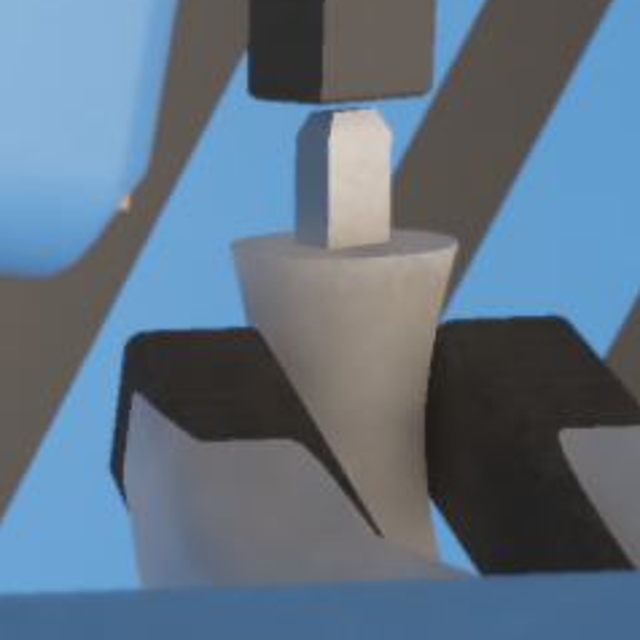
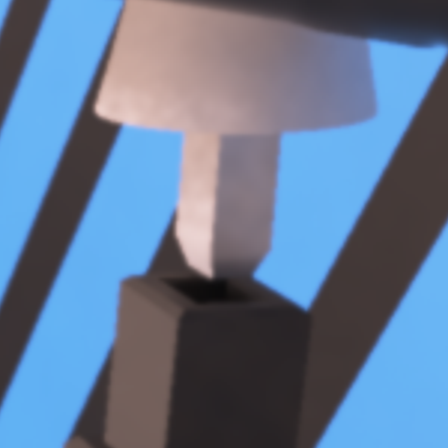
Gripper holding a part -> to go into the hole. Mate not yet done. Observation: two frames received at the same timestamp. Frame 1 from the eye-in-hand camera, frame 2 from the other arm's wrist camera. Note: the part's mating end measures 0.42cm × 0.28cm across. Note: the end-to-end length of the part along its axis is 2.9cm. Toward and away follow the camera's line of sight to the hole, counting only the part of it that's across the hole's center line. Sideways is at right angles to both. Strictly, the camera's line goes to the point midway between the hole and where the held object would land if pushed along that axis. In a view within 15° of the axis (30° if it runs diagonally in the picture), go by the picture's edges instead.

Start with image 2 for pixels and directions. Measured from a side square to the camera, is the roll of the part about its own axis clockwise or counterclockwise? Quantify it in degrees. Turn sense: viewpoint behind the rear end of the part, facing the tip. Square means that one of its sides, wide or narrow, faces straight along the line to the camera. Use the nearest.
Counterclockwise, 22 degrees
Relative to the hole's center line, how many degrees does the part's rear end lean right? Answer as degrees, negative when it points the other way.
-1
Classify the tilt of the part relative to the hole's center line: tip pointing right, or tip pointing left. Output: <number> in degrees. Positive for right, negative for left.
1
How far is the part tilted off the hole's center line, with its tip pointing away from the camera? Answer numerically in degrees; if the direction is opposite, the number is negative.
0
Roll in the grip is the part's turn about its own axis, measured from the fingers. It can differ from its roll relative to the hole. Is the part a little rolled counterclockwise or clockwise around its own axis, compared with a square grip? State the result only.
Clockwise
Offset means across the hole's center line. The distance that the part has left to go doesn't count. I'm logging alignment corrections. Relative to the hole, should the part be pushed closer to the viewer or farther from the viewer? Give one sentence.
It should be pushed closer to the viewer.
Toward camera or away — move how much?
1 mm toward the camera.
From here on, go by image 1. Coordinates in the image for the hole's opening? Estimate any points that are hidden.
(338, 98)
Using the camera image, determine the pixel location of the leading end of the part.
(343, 110)
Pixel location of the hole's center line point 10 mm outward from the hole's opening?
(332, 276)
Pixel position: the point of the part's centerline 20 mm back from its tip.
(339, 457)
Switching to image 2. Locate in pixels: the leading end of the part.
(220, 270)
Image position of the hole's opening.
(214, 289)
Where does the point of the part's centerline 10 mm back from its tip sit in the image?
(238, 54)
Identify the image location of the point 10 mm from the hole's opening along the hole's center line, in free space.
(237, 73)
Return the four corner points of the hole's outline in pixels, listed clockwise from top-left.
(163, 279), (228, 276), (266, 300), (199, 302)
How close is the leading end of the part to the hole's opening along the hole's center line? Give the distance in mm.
1 mm
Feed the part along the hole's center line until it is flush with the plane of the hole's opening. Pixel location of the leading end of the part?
(218, 285)
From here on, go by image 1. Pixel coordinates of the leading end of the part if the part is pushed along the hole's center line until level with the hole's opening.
(343, 97)
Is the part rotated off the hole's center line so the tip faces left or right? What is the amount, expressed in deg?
Left, 1 degree
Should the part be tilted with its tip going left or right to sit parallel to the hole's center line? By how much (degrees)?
Right, 1 degree
